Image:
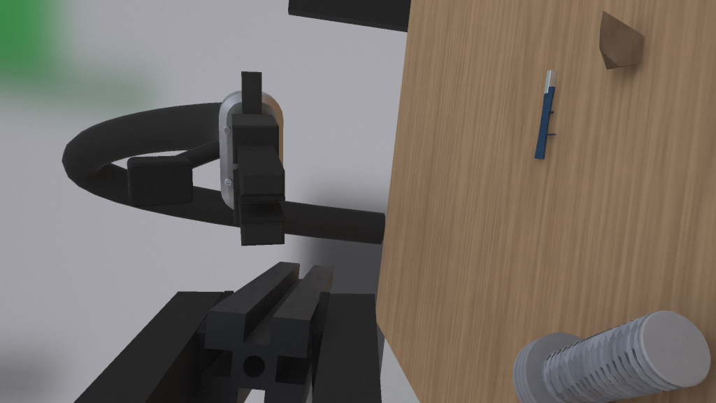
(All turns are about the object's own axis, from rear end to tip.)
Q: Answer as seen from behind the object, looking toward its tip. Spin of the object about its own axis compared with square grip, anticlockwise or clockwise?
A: Clockwise
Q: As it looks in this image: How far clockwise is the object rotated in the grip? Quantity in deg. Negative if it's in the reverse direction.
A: +4.8
